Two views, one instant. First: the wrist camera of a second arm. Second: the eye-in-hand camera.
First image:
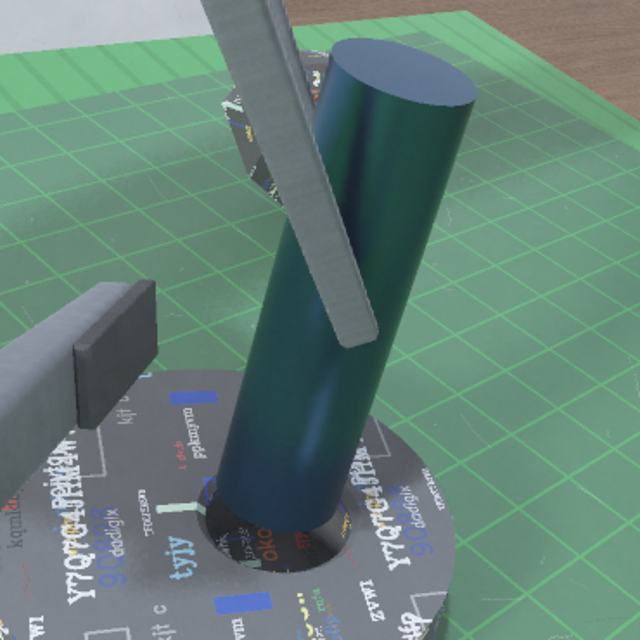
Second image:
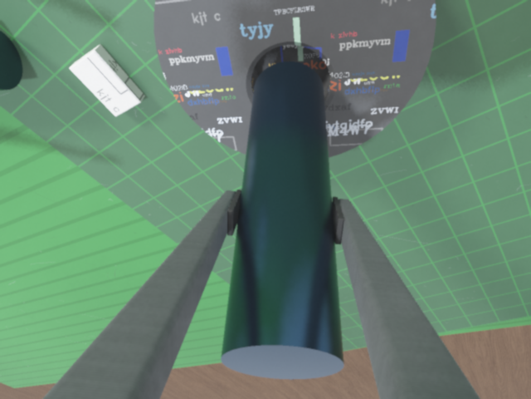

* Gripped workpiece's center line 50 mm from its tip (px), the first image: [334, 304]
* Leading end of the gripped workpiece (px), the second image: [288, 93]
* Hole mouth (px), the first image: [279, 512]
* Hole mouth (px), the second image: [290, 86]
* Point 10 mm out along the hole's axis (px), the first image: [285, 479]
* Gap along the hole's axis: 8 mm
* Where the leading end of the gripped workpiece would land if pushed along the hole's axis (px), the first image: [274, 513]

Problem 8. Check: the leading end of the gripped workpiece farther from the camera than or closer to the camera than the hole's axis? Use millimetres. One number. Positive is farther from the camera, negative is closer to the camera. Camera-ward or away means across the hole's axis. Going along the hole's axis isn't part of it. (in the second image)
-1

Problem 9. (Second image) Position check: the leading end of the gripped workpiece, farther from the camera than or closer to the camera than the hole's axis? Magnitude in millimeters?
Closer, 1 mm
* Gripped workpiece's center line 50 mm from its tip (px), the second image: [286, 189]
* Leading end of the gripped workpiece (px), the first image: [278, 489]
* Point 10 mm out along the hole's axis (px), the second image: [289, 99]

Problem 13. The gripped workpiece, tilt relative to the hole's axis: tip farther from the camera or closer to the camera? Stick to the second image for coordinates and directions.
Closer

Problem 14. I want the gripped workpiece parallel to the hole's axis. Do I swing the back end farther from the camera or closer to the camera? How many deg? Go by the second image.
Closer, 6.6°
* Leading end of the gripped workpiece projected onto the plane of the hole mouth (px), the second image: [289, 83]

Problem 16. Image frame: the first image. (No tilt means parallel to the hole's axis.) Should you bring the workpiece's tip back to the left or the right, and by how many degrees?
The right, 6.2°

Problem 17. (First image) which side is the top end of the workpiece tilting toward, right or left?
right
